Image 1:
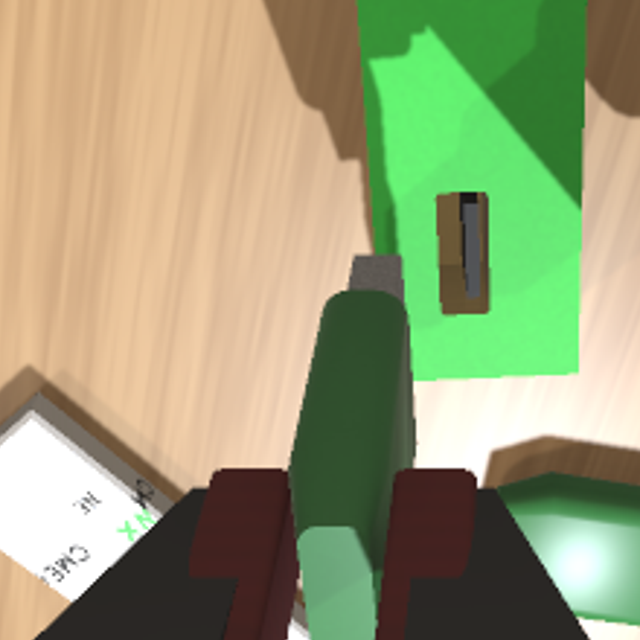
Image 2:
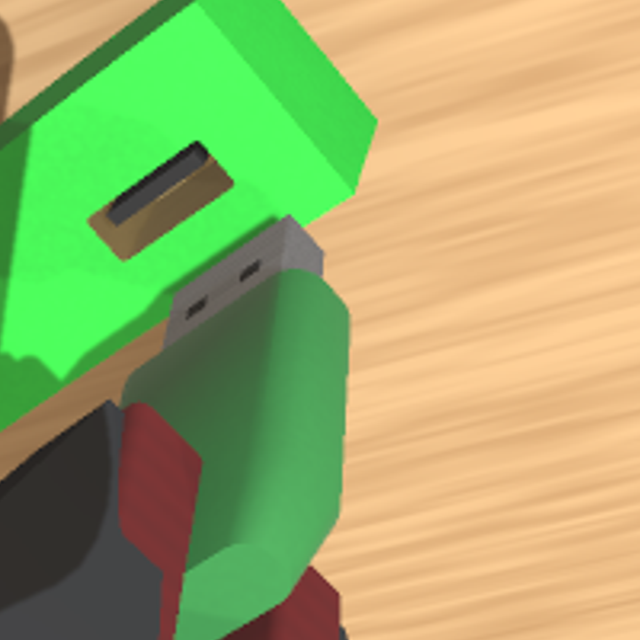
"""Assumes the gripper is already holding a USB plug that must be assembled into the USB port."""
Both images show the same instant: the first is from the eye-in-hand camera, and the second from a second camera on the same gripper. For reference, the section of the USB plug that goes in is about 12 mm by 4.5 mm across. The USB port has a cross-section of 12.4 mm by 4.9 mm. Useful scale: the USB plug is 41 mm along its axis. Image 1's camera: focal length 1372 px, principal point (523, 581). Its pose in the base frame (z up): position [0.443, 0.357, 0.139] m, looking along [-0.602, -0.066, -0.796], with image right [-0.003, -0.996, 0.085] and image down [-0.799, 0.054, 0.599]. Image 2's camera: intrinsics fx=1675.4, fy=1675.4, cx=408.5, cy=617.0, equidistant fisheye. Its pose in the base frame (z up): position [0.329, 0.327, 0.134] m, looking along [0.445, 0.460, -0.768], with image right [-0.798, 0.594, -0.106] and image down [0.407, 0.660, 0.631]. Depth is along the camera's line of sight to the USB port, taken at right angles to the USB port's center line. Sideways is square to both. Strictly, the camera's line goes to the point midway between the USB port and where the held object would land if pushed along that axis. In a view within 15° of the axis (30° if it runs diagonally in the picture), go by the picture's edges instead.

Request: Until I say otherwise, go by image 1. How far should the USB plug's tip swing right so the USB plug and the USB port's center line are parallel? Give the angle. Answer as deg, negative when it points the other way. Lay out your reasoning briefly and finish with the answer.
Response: Tip at (382, 310)
30 mm back along its center line: (352, 504)
If it were straight, that would be at (383, 482)
The difference has a component of 33.3 px left
At about 12.92 px/mm, that's 33.3 / 12.92 = 2.6 mm
Its tail end leans asin(2.6 / 30) = 5° that way, so its tip points right
Answer: -5

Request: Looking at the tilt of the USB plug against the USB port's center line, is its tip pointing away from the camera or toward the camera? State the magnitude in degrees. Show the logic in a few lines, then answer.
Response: If it were straight, the USB plug would be seen about 26° from end-on
It's seen about 30° from end-on
Its tail end leans 30 - 26 = 4° away from the camera, so its tip points toward the camera
Answer: Toward, 4°

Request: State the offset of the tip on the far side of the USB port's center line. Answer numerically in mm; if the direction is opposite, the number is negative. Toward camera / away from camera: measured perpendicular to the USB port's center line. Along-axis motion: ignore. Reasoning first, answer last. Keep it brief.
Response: Image 1: tip at (382, 310), USB port at (463, 255)
Image 2: tip at (248, 273), USB port at (159, 202)
Let g be the gap along the axis, d the offset away from image 1's camera, and s the offset to the right in image 1
s ≈ -8.1 mm
In image 1 it looks 4.2 mm out along the axis: 0.4 g + 0.91 d + 0.07 s = 4.2
In image 2 it looks 1.6 mm out along the axis: 0.48 g - 0.81 d - 0.34 s = 1.6
Solving: g = 3.7 mm, d = 3.6 mm
Answer: 3.6
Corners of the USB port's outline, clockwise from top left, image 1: (435, 193), (487, 191), (490, 313), (440, 315)
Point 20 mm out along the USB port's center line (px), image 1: (475, 352)
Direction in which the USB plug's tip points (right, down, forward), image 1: [0.00, -0.66, 0.76]
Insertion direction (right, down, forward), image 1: [-0.09, -0.60, 0.80]
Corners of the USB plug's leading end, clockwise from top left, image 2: (172, 294), (289, 211), (326, 252), (209, 332)
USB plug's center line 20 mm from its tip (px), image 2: (225, 415)
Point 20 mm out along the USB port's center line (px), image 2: (93, 324)
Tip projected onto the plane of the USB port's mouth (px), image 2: (256, 252)
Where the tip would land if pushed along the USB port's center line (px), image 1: (382, 294)
